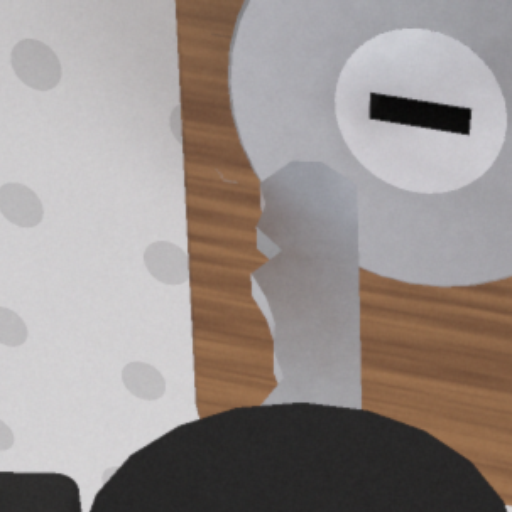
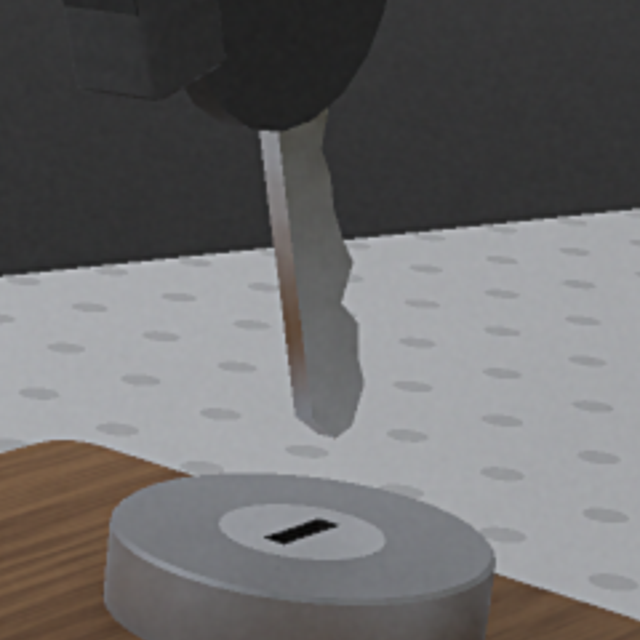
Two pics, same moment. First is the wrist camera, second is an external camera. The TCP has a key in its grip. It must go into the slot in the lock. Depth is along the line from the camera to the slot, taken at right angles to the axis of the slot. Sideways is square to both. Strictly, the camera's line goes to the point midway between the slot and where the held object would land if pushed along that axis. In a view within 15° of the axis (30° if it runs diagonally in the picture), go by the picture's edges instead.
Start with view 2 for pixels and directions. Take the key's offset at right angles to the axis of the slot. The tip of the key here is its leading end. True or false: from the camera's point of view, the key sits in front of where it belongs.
False
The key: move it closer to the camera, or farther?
Closer
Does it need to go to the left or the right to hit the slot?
left
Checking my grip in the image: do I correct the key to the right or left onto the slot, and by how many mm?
Left, 1.7 mm
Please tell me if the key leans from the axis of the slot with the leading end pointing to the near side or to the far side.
far side
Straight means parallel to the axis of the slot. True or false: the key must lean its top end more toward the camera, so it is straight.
False
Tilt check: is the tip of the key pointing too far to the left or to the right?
right
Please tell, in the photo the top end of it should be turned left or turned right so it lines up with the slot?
right
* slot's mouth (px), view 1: [419, 113]
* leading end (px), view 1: [306, 171]
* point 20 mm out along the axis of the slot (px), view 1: [346, 250]
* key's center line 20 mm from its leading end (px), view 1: [303, 338]
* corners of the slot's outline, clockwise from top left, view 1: [370, 91], [472, 108], [469, 135], [369, 118]
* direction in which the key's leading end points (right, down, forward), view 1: [0.00, -0.74, 0.67]
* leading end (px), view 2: [334, 430]
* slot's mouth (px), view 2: [301, 531]
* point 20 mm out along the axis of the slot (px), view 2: [329, 295]
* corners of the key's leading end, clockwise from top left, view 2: [318, 434], [334, 422], [351, 426], [335, 438]
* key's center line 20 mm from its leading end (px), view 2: [309, 212]
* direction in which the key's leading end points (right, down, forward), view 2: [0.19, 0.86, 0.48]
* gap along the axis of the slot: 6.8 mm
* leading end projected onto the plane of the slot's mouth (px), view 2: [325, 507]
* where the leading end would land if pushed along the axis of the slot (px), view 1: [332, 129]
